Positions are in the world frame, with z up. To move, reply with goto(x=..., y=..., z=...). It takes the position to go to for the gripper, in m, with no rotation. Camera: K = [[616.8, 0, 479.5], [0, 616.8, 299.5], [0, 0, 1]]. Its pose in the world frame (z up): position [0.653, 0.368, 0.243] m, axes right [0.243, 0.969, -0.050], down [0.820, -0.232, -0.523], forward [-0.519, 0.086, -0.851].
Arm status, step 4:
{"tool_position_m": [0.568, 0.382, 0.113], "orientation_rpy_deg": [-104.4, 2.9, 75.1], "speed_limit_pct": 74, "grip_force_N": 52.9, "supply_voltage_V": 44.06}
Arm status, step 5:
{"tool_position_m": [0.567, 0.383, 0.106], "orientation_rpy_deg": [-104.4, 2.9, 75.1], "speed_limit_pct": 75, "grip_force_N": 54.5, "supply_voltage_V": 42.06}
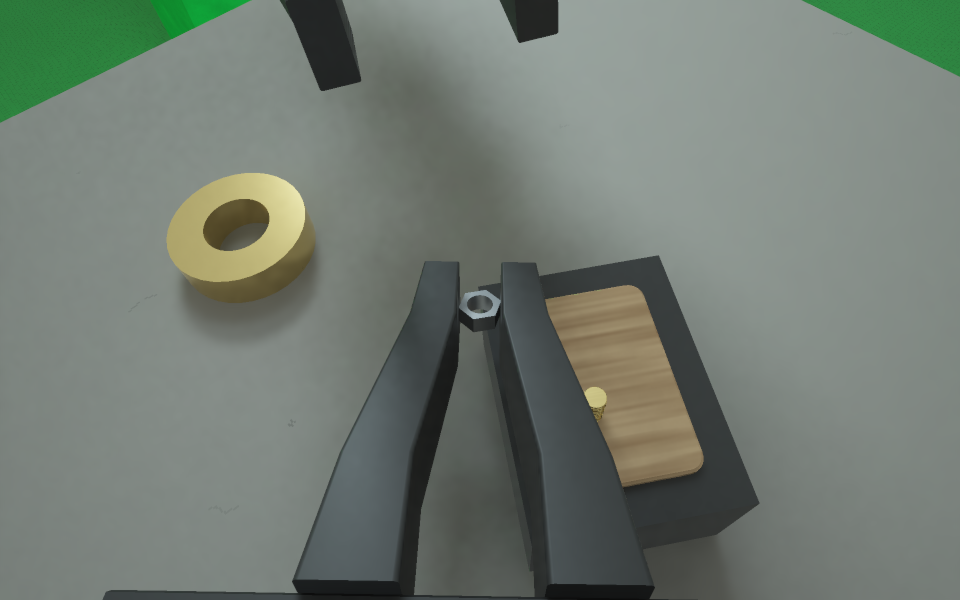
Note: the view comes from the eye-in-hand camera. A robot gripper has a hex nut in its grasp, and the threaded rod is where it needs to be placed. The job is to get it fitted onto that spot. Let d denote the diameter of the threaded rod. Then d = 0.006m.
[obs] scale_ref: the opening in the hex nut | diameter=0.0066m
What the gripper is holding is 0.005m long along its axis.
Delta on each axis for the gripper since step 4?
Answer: [-0.001, 0.001, -0.007]

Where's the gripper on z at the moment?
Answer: 0.106 m

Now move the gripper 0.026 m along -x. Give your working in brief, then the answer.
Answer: Now at [0.567, 0.383, 0.106]
Move by [-0.026, 0.000, 0.000]
x: 0.567 - 0.026 = 0.541
y: 0.383 + 0.000 = 0.383
z: 0.106 + 0.000 = 0.106
=> goto(x=0.541, y=0.383, z=0.106)

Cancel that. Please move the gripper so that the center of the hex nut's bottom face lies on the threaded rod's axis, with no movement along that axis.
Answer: goto(x=0.594, y=0.405, z=0.106)

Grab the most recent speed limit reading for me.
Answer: 75%
